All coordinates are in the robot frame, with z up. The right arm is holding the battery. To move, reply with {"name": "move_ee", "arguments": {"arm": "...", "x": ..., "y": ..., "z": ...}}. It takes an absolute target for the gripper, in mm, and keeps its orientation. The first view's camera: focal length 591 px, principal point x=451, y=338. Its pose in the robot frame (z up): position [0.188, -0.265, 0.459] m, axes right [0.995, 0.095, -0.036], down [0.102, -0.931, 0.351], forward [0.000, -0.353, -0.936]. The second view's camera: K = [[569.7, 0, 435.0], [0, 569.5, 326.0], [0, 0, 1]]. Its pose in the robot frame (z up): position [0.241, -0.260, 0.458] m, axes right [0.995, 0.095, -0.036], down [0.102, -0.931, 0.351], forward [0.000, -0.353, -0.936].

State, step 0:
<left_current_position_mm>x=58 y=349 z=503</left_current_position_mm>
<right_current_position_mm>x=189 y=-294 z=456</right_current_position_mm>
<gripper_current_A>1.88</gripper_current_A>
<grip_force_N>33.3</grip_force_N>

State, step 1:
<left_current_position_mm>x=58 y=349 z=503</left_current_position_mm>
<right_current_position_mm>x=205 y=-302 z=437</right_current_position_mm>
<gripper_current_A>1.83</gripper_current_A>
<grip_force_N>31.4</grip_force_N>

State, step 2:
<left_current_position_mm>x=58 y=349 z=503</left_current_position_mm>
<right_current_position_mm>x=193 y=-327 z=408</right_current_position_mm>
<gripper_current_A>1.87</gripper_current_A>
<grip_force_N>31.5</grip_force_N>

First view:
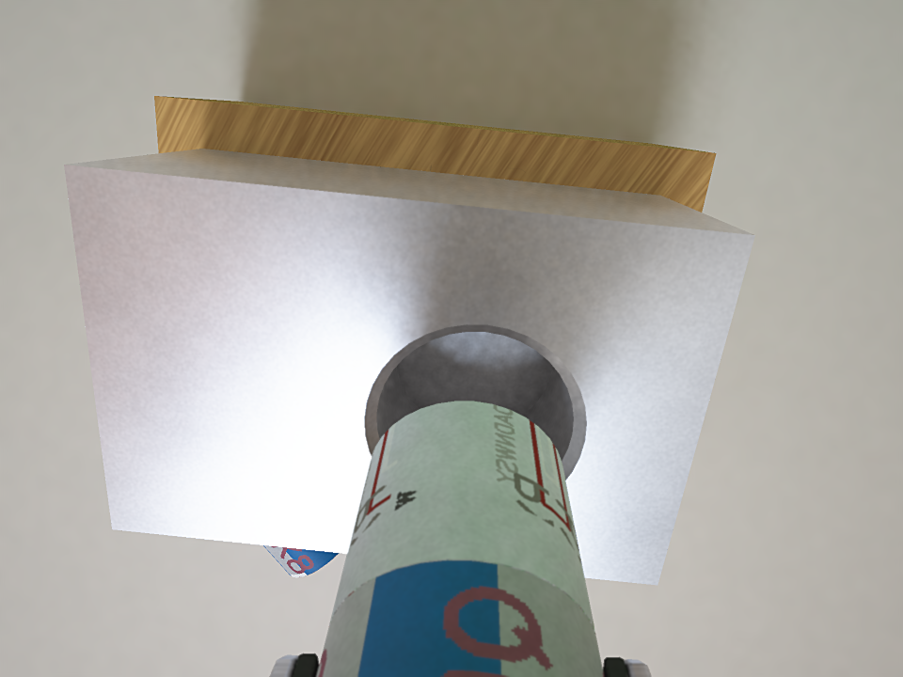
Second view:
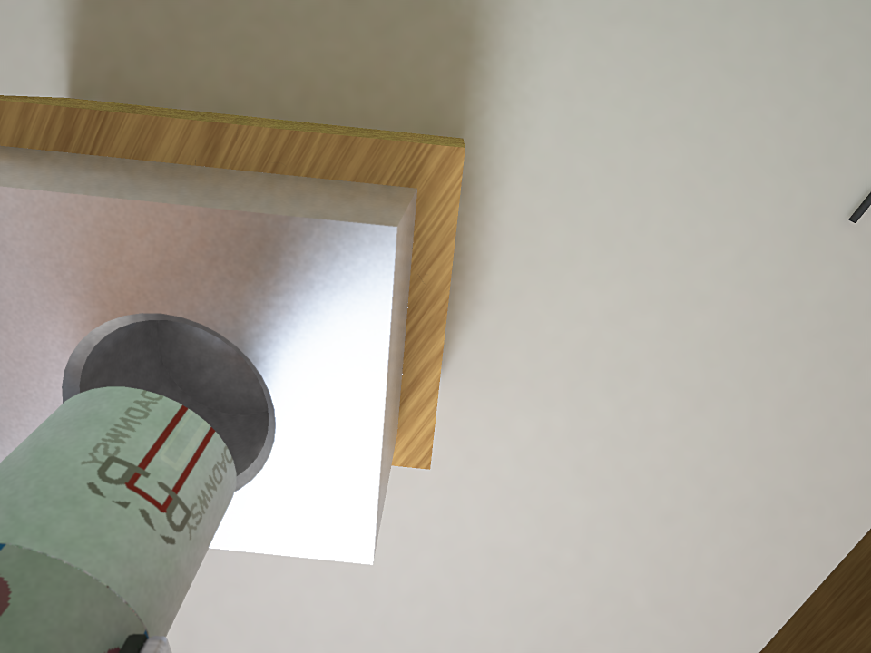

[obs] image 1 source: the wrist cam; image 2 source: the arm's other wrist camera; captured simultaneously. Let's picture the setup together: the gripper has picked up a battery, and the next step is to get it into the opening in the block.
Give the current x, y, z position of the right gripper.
x=193 y=-327 z=408

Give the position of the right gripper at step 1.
x=205 y=-302 z=437

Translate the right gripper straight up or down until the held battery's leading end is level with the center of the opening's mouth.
{"name": "move_ee", "arguments": {"arm": "right", "x": 193, "y": -327, "z": 400}}
